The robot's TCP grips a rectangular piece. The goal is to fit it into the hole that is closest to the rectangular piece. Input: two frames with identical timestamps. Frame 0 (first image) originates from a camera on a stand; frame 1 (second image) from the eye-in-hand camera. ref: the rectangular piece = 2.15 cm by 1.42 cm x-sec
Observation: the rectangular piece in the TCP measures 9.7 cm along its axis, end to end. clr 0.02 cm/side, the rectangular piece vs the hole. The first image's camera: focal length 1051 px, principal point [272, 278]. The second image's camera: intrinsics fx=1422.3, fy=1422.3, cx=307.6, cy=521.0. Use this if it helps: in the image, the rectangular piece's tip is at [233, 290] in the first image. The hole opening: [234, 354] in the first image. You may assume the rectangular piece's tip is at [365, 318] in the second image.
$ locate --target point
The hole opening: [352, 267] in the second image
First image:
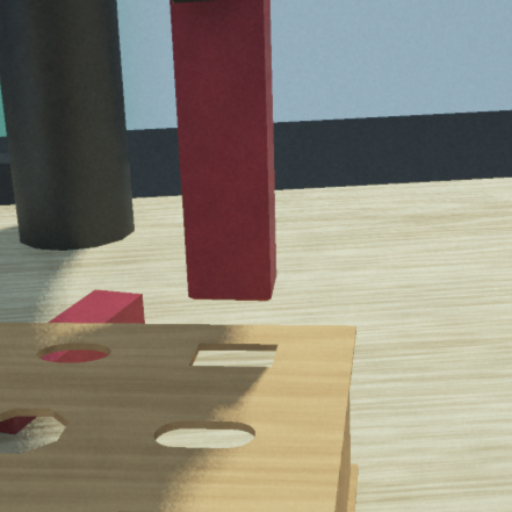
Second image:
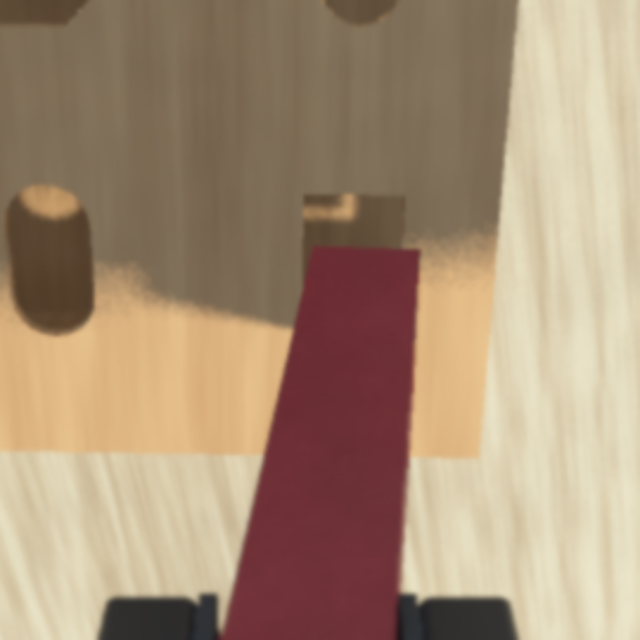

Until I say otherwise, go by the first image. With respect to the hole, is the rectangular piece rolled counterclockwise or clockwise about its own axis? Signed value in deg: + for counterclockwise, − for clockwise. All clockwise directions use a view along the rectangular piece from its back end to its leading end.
1
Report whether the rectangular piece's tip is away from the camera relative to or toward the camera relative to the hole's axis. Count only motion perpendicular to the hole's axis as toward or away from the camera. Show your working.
The first image: leading end at [233, 290], hole at [234, 354]
The second image: leading end at [365, 318], hole at [352, 267]
Let g be the gap along the axis, d the offset away from the first image's camera, and s the offset to the right in the first image
s ≈ 0.7 mm
In the first image it looks 16.8 mm out along the axis: 0.91 g + 0.4 d = 16.8
In the second image it looks 1.4 mm across the axis (right is positive): 1.0 d + 0.1 s = 1.4
Solving: g = 17.9 mm, d = 1.3 mm
So: Away
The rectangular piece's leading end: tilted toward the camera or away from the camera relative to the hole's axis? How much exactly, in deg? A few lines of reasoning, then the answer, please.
If it were straight, the rectangular piece would be seen about 70° from end-on
It's seen about 65° from end-on
Its back end leans 70 - 65 = 5° toward the camera, so its leading end points away from the camera
So: 5° away
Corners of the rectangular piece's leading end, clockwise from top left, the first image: [201, 280], [271, 281], [267, 301], [193, 299]
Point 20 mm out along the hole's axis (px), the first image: [230, 284]
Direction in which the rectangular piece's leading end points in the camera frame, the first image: [0.02, 0.91, 0.42]
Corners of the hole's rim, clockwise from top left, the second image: [303, 193], [405, 195], [398, 337], [301, 335]
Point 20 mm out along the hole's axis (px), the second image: [354, 321]
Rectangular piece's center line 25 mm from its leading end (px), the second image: [353, 405]
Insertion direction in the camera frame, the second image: [0.01, -0.52, 0.85]
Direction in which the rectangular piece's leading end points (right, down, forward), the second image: [0.09, -0.54, 0.84]
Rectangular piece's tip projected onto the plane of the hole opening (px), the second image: [362, 270]
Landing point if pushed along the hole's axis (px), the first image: [236, 352]
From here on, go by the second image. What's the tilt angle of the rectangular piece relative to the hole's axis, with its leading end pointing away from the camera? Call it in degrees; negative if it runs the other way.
-1
